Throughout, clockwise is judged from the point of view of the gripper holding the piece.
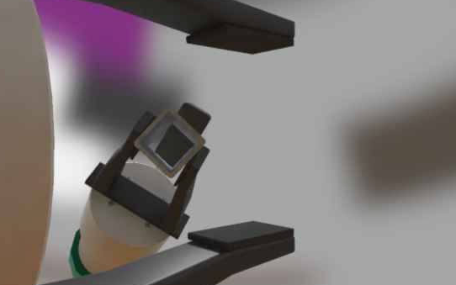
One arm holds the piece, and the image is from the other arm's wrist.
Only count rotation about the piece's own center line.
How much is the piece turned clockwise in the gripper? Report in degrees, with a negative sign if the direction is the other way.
-11
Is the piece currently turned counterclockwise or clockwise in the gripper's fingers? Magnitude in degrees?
Counterclockwise, 11°
